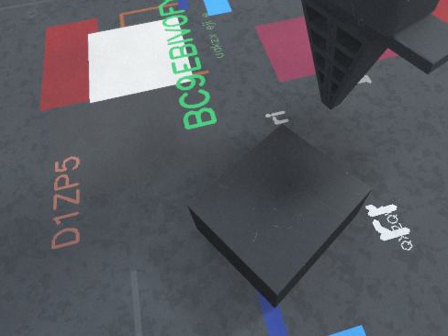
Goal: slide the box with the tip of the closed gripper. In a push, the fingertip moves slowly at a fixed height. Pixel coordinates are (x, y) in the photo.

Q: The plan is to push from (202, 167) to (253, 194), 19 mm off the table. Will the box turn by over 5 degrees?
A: No
